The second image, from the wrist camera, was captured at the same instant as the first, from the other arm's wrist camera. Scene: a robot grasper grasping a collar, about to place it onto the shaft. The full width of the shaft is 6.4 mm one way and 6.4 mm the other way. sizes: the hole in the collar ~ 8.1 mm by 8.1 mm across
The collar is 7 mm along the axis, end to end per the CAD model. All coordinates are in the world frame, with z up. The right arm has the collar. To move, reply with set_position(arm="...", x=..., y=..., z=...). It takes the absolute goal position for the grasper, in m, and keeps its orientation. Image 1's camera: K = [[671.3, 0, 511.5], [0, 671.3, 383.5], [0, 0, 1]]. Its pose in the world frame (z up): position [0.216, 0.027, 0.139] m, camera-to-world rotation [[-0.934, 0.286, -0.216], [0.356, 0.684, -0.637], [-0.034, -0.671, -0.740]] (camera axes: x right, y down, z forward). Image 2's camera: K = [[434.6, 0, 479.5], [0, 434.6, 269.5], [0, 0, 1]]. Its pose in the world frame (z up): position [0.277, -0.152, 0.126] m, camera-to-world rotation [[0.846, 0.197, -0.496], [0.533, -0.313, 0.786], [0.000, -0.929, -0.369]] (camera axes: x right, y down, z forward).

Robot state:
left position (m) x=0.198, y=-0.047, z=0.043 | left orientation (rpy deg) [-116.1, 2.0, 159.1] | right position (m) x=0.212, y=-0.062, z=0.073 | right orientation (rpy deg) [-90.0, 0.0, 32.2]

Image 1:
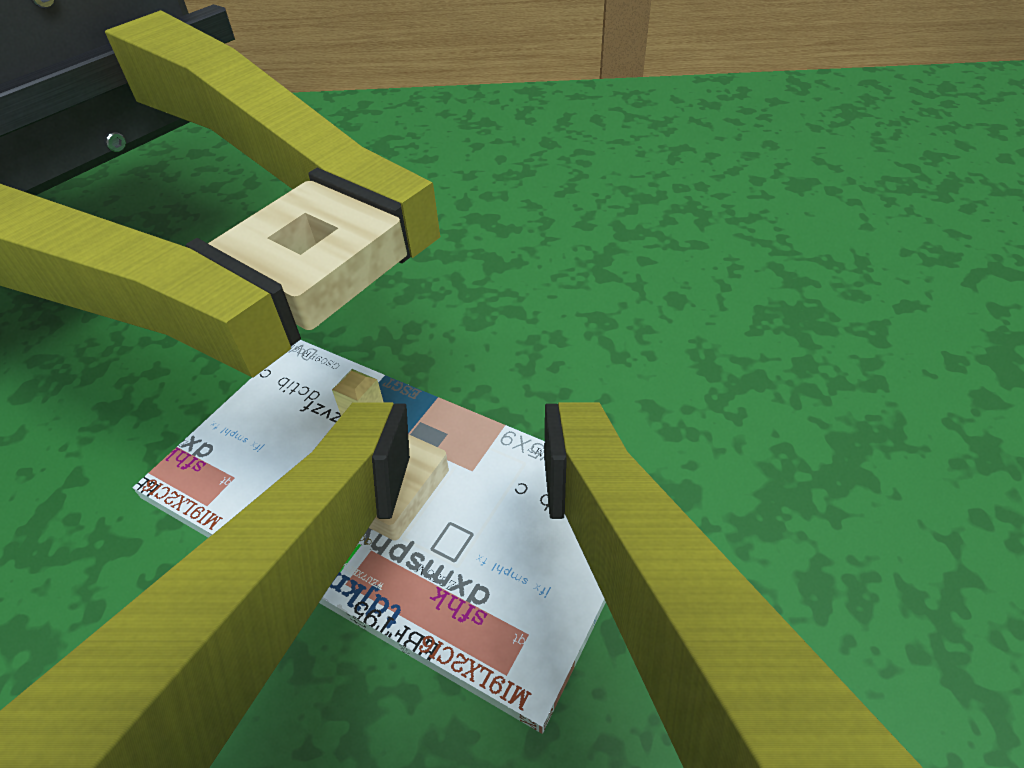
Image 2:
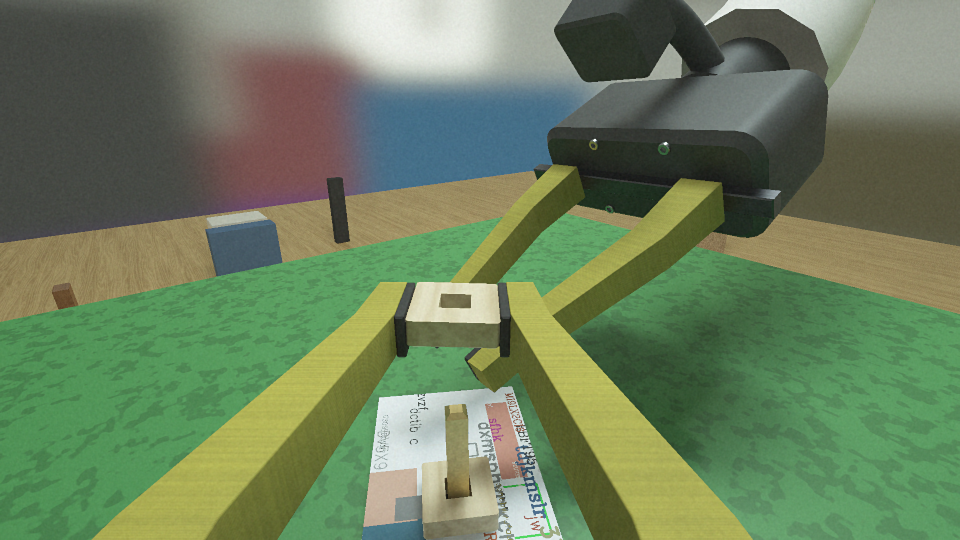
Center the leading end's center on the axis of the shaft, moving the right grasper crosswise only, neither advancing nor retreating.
set_position(arm="right", x=0.212, y=-0.062, z=0.073)
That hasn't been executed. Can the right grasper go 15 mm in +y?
set_position(arm="right", x=0.212, y=-0.047, z=0.073)
